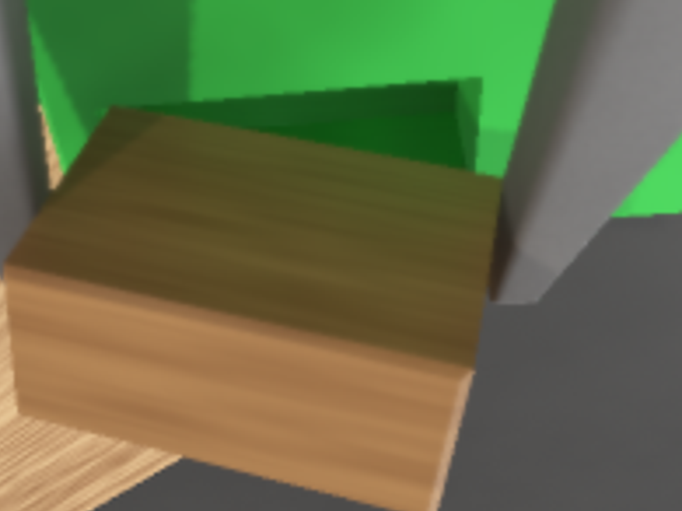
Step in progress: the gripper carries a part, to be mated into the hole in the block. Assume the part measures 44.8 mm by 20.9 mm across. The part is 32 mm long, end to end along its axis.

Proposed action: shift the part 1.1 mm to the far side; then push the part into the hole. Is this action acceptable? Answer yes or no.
No. Swing the part's back end 14.3° right and 13.2° to the far side, pivoting on its leading end. Twist it 7.5° counterclockwise, as seen from its back end. Then make that move, and slide it straight in.
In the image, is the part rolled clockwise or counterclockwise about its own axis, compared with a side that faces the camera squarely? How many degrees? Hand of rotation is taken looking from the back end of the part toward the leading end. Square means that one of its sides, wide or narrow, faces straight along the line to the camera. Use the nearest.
Counterclockwise, 12.2°
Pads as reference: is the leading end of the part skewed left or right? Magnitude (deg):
Right, 15.5°
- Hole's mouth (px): (291, 157)
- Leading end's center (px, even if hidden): (293, 209)
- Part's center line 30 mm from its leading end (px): (226, 382)
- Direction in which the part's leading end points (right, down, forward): [0.30, -0.59, 0.75]
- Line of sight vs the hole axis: 45.5°
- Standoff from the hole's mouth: 9.8 mm
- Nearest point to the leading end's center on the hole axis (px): (294, 216)
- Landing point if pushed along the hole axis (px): (290, 151)
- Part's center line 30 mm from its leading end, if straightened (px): (304, 430)
